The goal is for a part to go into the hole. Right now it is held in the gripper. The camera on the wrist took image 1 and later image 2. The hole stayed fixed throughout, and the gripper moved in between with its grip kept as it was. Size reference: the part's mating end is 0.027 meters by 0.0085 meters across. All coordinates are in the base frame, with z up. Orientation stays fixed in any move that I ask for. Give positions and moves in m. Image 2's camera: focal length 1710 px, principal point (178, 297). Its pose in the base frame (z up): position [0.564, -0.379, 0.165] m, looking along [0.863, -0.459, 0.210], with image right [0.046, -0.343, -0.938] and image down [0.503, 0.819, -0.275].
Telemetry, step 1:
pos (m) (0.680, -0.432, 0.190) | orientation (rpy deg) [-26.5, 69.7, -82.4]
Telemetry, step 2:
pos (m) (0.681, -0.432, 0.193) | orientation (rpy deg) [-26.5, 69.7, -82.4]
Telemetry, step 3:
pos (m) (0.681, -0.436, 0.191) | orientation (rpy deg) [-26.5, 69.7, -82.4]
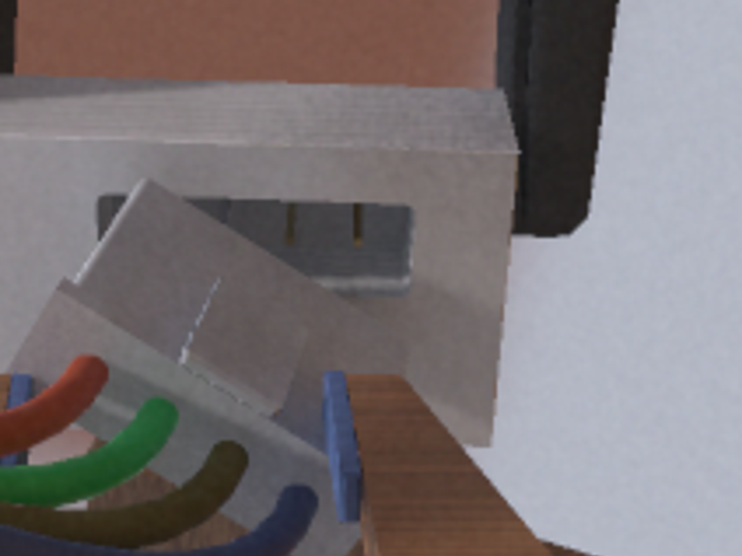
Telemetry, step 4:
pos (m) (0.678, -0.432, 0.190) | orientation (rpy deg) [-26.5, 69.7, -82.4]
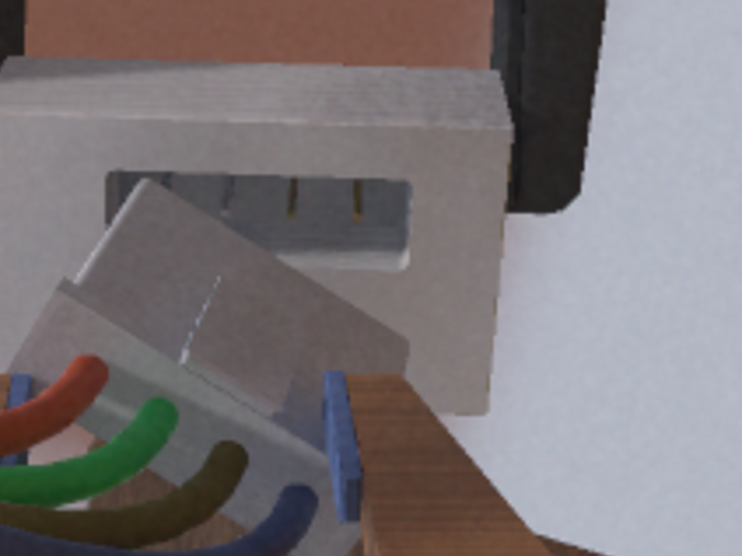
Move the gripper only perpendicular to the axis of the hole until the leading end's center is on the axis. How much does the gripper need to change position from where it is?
(-0.003, -0.002, 0.001)
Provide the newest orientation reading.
[-26.5, 69.7, -82.4]
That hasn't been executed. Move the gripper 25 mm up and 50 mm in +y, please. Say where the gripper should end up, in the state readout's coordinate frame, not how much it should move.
(0.678, -0.382, 0.215)
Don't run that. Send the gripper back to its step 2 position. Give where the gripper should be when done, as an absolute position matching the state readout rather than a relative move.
(0.681, -0.432, 0.193)
